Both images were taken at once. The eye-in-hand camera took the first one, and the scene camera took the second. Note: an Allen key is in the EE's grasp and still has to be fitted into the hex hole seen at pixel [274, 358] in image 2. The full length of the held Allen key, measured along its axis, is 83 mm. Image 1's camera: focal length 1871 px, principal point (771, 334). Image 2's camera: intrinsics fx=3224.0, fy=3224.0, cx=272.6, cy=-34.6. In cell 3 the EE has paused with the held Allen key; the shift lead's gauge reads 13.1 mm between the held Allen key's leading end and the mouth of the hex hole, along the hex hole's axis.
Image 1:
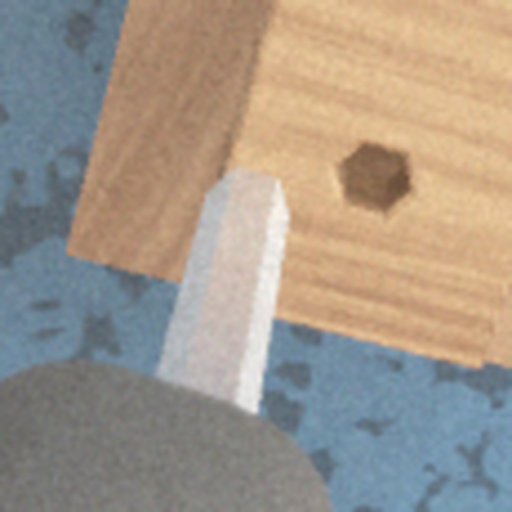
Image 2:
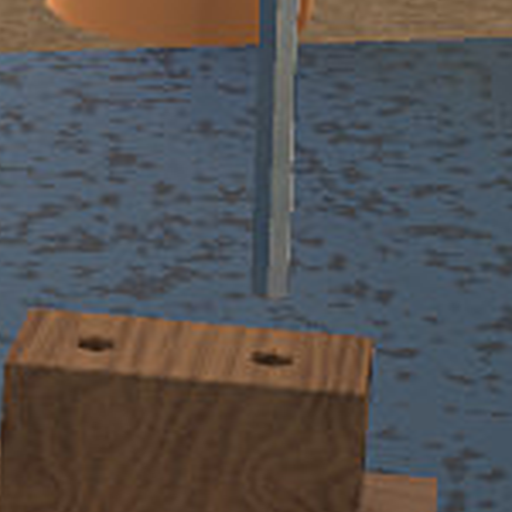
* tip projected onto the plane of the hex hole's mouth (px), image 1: (258, 139)
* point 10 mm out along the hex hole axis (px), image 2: (278, 294)
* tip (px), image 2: (269, 294)

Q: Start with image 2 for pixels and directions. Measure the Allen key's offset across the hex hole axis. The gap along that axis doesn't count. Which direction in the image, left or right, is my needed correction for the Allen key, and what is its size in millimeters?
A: Right, 1.3 mm

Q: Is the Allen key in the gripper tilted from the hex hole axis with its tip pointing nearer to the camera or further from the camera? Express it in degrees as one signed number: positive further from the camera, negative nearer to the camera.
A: +1
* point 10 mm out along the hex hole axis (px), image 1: (373, 229)

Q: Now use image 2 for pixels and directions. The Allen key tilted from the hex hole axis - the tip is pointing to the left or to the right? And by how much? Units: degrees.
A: 2° right
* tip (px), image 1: (248, 202)

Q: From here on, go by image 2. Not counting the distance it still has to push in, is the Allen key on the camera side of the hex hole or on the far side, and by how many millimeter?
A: On the camera side, 9.5 mm.

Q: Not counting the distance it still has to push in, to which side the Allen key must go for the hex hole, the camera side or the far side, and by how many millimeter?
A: To the far side, 9.5 mm.
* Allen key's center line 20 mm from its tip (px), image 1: (224, 311)
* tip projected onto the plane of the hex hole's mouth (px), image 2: (263, 380)
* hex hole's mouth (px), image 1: (373, 181)
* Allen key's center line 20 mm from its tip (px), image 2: (273, 162)
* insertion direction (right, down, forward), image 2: [-0.06, 0.97, 0.22]

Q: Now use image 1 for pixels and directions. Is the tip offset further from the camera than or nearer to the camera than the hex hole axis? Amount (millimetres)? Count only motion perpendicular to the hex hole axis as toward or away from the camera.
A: 2.5 mm nearer

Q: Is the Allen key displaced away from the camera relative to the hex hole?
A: No
